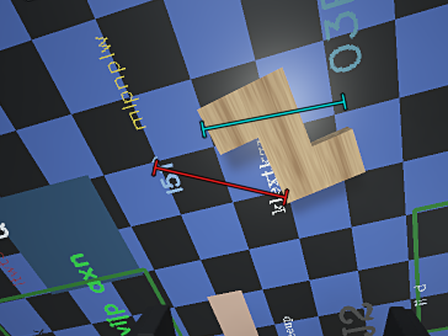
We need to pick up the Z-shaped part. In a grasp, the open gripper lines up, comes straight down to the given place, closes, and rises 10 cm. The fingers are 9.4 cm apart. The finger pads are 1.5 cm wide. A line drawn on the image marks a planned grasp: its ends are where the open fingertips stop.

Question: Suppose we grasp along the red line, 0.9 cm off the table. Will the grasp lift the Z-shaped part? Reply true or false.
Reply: false
